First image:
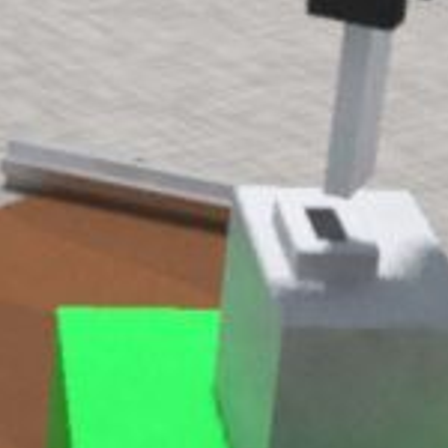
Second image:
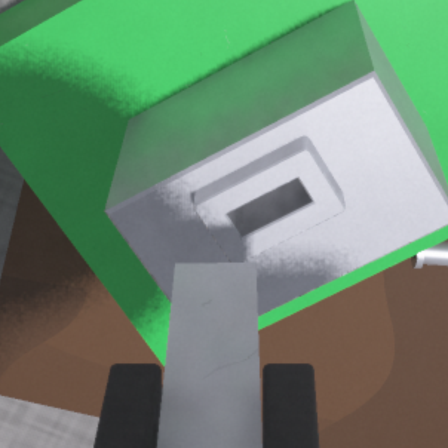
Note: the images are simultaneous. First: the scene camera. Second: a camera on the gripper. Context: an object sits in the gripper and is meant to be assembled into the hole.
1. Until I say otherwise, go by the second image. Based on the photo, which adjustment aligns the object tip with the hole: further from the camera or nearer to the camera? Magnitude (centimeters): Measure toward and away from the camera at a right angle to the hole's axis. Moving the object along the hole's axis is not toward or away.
0.7 cm nearer
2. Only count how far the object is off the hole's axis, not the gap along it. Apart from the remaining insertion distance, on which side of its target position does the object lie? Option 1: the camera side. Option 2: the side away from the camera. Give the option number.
2
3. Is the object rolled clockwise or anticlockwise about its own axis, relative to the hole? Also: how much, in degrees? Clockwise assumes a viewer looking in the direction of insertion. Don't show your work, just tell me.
30 degrees clockwise
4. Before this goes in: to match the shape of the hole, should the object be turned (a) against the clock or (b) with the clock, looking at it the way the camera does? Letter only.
a
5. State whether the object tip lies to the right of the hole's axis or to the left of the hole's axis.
Left
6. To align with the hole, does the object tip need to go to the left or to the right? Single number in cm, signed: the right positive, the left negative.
1.0
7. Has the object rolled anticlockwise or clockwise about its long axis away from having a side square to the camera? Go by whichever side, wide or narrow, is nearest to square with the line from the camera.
Anticlockwise
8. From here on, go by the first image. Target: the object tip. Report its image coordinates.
(348, 184)
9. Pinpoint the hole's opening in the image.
(326, 222)
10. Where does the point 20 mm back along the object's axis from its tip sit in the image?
(361, 84)
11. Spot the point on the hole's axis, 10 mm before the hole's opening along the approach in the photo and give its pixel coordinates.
(332, 175)
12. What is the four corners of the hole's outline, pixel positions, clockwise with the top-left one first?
(303, 205), (334, 206), (350, 240), (318, 240)
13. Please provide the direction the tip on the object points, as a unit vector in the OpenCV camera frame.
[-0.12, 0.96, 0.25]
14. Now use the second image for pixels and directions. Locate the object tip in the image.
(215, 273)
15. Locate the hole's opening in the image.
(269, 208)
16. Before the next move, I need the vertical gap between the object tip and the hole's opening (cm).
1.3
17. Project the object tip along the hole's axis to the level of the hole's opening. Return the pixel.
(218, 236)
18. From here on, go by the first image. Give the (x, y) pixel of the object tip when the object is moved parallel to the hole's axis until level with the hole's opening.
(340, 249)
